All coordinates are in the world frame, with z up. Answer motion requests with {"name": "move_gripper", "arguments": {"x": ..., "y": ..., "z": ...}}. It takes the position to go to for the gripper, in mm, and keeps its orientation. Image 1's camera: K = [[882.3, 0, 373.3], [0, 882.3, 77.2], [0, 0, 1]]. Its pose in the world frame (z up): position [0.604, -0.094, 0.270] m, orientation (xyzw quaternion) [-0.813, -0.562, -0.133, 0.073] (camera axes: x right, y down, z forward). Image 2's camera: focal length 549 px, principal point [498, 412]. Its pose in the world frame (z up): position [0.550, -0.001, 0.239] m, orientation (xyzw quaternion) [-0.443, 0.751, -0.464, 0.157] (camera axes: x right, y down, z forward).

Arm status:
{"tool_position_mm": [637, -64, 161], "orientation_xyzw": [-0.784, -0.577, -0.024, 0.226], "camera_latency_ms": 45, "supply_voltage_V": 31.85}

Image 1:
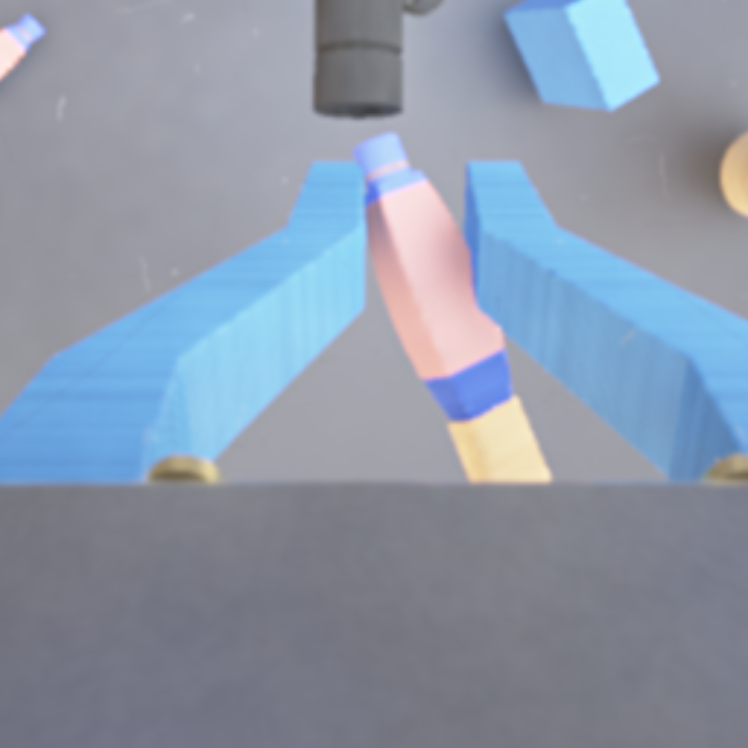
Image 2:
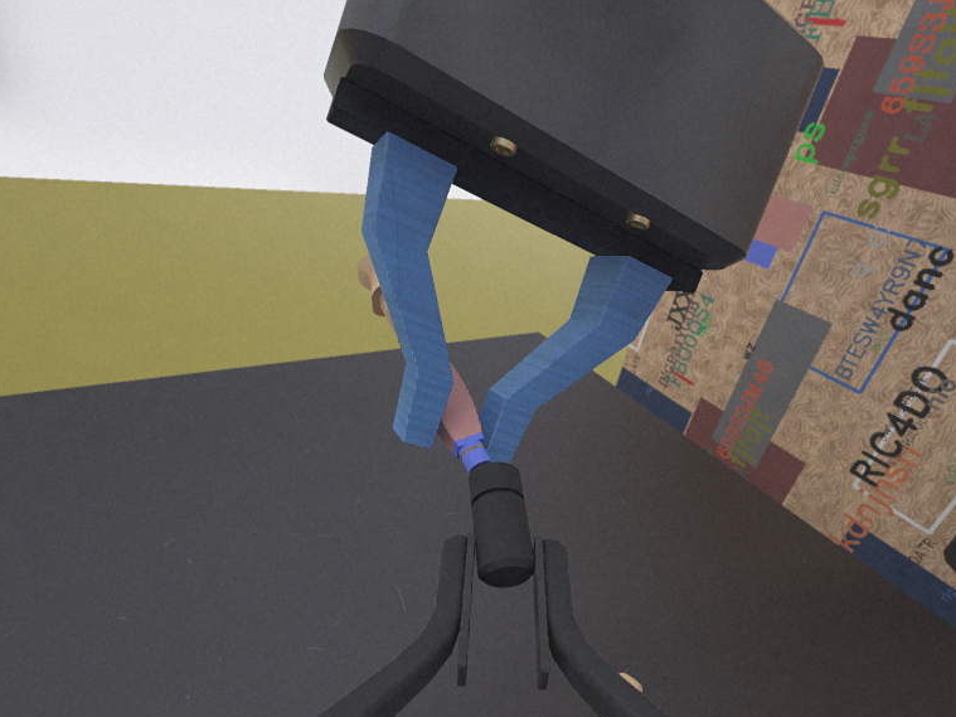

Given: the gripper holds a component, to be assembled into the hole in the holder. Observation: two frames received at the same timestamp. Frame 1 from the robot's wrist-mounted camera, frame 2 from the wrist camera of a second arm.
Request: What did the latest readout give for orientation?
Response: [-0.784, -0.577, -0.024, 0.226]
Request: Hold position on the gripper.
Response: {"name": "move_gripper", "arguments": {"x": 637, "y": -64, "z": 161}}
